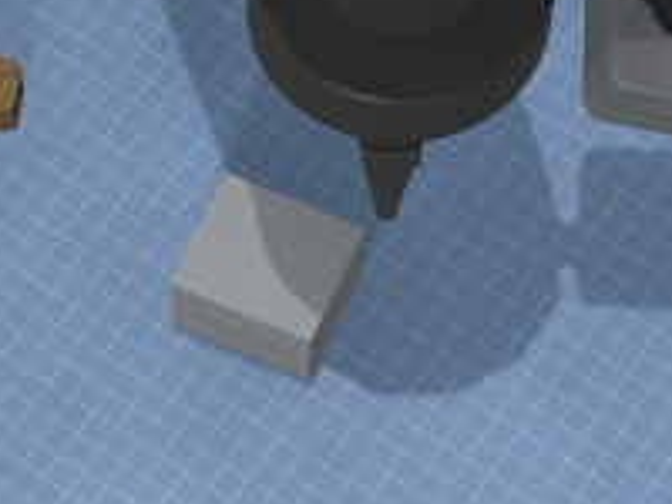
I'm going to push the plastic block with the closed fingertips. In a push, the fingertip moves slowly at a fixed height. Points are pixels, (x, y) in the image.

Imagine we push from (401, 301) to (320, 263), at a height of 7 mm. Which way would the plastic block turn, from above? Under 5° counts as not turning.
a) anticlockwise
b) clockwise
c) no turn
a

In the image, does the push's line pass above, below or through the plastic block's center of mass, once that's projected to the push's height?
Above it

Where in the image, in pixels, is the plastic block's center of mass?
(268, 277)
